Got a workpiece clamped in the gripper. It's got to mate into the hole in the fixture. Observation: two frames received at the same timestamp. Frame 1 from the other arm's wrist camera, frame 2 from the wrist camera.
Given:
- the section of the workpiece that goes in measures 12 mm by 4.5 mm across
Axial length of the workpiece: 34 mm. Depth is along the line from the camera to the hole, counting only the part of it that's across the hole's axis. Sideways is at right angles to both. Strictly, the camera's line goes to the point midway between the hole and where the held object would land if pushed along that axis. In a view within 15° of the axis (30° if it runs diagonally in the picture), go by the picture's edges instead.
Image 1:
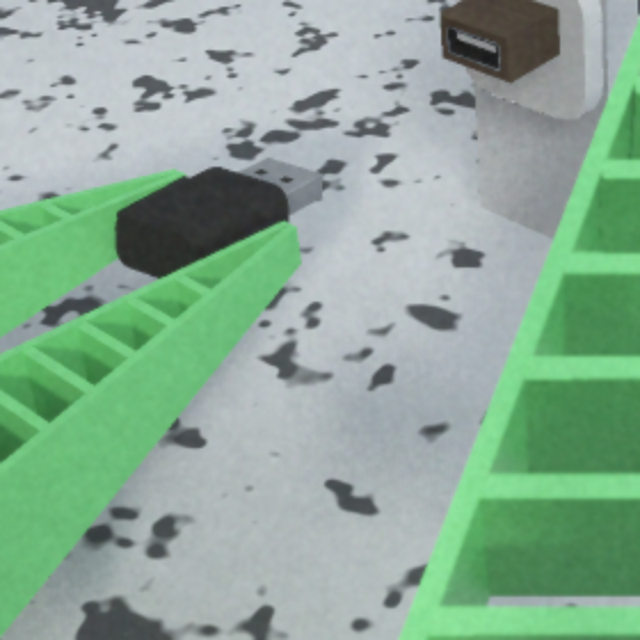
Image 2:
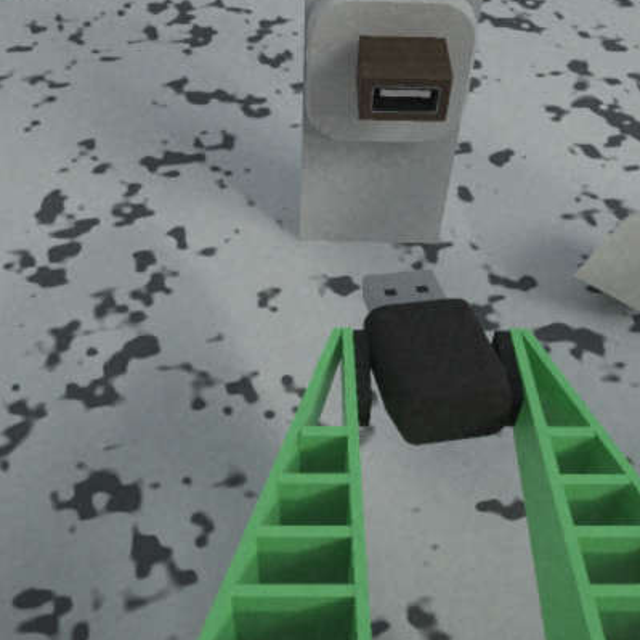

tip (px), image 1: (295, 177)
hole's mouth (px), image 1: (473, 48)
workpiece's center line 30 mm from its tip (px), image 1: (170, 241)
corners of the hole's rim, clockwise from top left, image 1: (447, 27), (498, 45), (499, 69), (449, 51)
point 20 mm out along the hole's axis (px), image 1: (397, 89)
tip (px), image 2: (396, 282)
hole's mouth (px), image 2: (405, 99)
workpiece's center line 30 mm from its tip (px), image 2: (449, 400)
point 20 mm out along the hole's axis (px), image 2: (413, 162)
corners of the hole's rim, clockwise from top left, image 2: (373, 87), (439, 88), (435, 112), (371, 110)
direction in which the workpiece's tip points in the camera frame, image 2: [-0.18, -0.65, 0.74]
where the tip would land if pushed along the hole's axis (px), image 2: (382, 137)
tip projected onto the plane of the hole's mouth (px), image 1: (461, 82)
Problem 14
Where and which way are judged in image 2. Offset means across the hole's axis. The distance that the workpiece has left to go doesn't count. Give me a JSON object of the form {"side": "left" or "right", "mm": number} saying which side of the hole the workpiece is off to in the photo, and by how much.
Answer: {"side": "left", "mm": 5.2}
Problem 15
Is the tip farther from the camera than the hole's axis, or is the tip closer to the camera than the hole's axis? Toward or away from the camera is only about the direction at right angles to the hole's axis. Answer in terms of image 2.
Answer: farther
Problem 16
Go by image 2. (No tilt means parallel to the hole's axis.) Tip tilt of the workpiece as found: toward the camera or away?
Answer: As found, the tip is tilted 7° away from the camera.
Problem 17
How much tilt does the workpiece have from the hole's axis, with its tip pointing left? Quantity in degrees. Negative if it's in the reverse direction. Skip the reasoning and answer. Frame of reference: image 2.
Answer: +11
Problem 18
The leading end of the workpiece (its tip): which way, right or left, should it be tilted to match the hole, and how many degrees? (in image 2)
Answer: Right, 11°
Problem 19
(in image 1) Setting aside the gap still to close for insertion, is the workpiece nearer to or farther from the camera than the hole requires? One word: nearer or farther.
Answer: farther
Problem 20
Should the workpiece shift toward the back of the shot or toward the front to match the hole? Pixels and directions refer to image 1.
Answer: Toward the front
